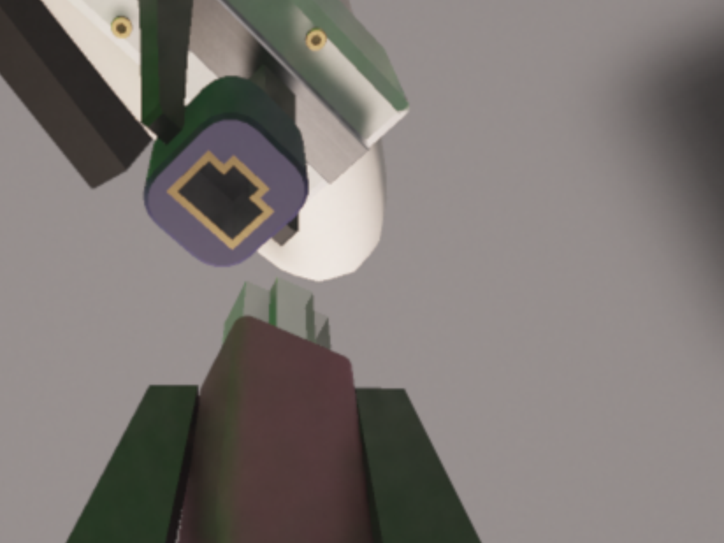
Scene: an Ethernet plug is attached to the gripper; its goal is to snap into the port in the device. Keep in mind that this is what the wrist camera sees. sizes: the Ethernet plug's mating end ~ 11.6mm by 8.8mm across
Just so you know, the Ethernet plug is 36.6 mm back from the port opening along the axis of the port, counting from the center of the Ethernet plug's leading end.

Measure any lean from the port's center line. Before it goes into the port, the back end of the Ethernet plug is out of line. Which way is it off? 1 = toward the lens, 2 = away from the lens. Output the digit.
1
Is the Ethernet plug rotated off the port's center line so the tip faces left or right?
right
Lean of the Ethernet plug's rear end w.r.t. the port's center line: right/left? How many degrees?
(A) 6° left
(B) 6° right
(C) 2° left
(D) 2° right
C
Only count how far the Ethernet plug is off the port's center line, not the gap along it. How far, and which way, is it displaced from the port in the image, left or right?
7.8 mm right
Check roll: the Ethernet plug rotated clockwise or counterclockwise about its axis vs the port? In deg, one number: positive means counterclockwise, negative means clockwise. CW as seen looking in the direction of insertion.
+20
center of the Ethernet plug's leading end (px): [276, 318]
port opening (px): [220, 201]
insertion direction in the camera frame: [0.01, -0.58, 0.82]
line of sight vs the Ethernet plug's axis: 27°
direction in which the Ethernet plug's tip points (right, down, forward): [0.05, -0.50, 0.86]
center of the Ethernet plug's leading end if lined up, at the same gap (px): [215, 321]
